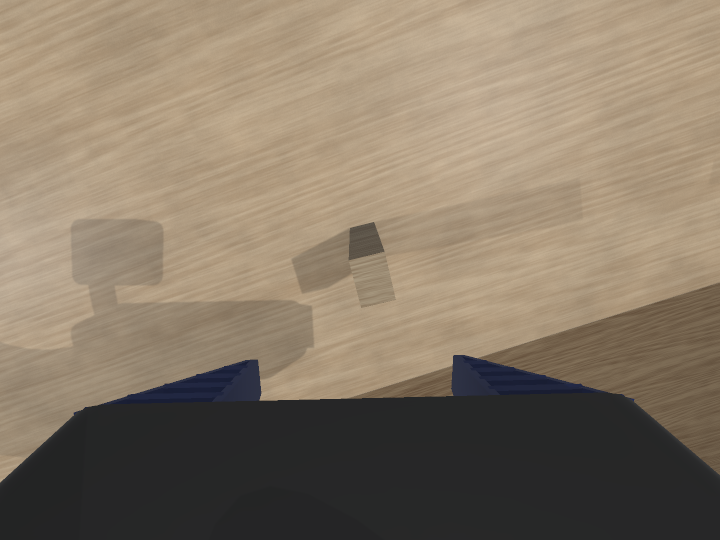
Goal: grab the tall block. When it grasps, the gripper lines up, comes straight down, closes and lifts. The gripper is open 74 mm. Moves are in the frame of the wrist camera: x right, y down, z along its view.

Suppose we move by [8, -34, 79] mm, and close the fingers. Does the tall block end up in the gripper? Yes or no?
No

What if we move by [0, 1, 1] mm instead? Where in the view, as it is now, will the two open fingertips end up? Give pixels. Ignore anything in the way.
[260, 378] and [451, 374]

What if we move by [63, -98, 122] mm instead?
[394, 188] and [498, 186]
